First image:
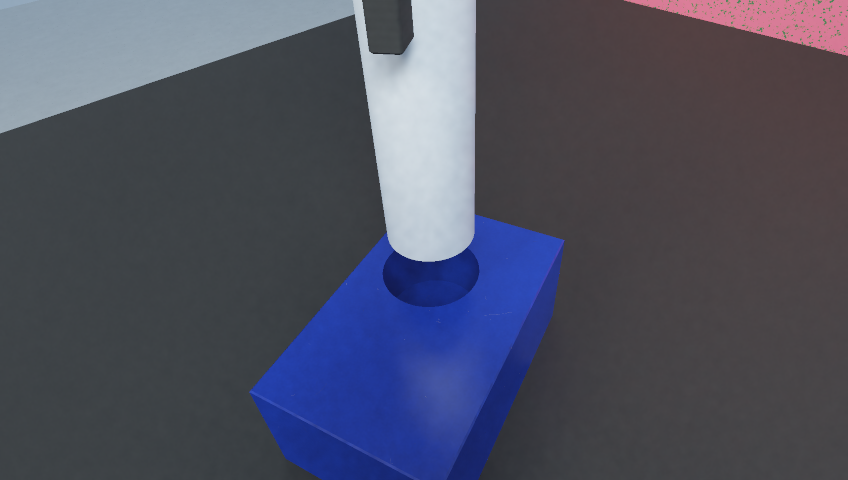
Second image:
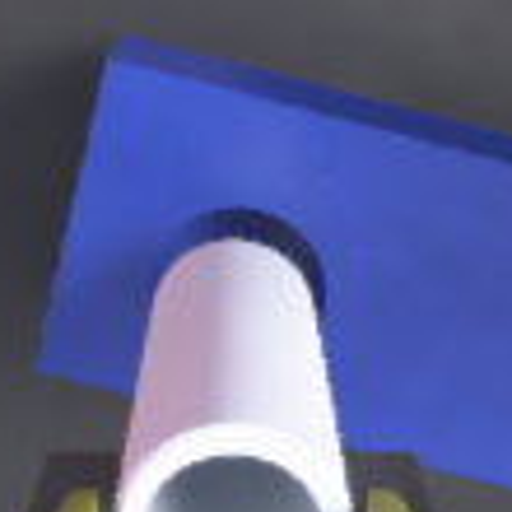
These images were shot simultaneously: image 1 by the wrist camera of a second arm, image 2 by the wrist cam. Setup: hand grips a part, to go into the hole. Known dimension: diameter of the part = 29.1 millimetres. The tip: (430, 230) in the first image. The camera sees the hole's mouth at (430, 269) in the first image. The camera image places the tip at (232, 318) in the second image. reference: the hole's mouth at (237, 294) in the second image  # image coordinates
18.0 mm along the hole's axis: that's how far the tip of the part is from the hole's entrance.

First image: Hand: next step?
It's lined up and straight, so push it straight in.
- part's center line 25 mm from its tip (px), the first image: (426, 168)
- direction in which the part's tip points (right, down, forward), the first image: [0.06, 0.73, 0.68]
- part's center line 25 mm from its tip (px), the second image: (232, 363)
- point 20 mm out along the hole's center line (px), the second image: (237, 326)
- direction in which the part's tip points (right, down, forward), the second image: [0.00, -0.27, 0.96]
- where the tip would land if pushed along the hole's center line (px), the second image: (232, 290)
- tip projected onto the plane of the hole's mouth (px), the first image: (433, 268)
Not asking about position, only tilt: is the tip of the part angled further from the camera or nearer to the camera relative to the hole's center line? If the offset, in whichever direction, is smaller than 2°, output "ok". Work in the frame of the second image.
ok
